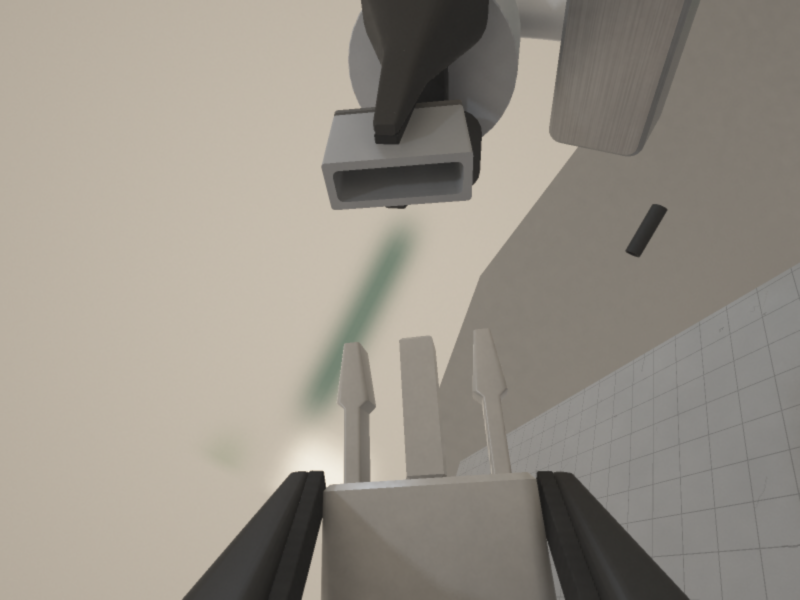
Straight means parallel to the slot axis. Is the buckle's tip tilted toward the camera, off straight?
Yes.
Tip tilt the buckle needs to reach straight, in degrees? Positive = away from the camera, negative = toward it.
+18°
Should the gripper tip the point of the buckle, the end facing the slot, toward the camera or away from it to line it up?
Away from it
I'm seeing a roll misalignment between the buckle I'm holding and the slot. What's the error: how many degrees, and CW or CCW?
5° CCW
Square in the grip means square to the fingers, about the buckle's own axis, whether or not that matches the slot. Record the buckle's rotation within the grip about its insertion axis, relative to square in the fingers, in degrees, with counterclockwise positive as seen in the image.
+6°
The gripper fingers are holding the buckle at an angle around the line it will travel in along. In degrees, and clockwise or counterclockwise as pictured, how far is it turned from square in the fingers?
6 degrees, counterclockwise
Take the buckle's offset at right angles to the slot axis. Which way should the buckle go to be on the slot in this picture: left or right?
left
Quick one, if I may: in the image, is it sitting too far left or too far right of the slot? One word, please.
right
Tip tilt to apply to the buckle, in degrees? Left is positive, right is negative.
-3°
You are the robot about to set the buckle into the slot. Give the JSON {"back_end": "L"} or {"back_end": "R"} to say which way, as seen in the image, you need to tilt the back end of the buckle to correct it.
{"back_end": "L"}
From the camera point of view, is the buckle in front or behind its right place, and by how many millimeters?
Behind, 8.3 mm
